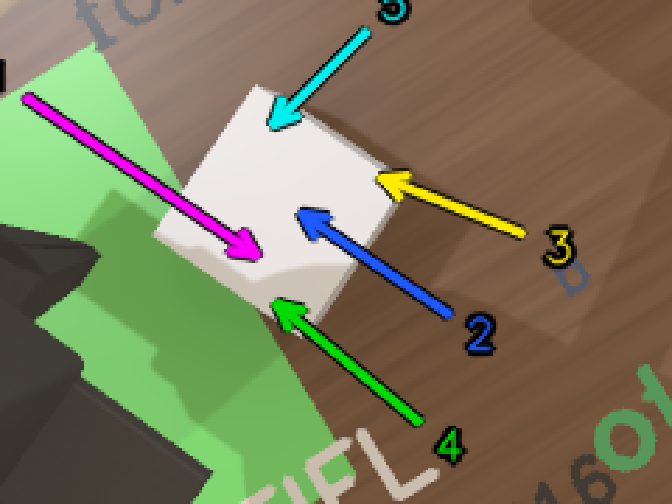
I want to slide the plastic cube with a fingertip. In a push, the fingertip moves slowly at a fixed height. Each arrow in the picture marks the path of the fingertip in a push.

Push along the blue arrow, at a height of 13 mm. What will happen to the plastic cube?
It slides along with almost no turn.
